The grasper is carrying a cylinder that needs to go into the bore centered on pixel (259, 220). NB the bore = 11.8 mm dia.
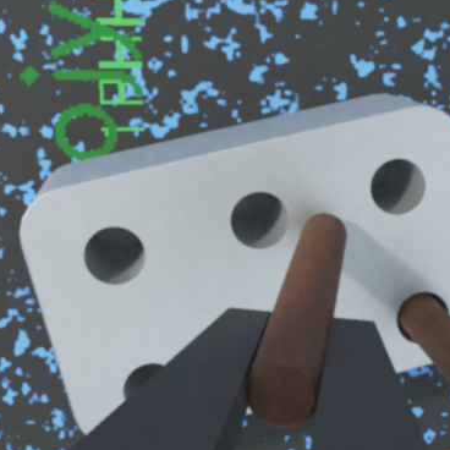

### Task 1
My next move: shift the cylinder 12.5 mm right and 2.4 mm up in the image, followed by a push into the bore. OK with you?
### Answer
No. That move goes the wrong way. Tilt the cylinder's tail end 14° right, pivoting on its tip. Move the cylinder 12.5 mm left and 2.4 mm up in the image. Then slide it straight in.
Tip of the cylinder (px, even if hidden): (324, 234)
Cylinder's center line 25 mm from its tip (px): (315, 268)
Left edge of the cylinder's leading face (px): (305, 234)
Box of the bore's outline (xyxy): [230, 191, 288, 248]
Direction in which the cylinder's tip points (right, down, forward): [0.03, -0.26, 0.97]
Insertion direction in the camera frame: [-0.21, -0.23, 0.95]
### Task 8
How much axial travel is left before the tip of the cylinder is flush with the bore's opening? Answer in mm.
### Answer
Can't tell exactly from nearly end-on: probably 0 to 15 mm. A side view would settle it.
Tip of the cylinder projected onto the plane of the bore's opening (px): (320, 229)
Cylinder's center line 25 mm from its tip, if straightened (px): (350, 264)
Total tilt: 14°
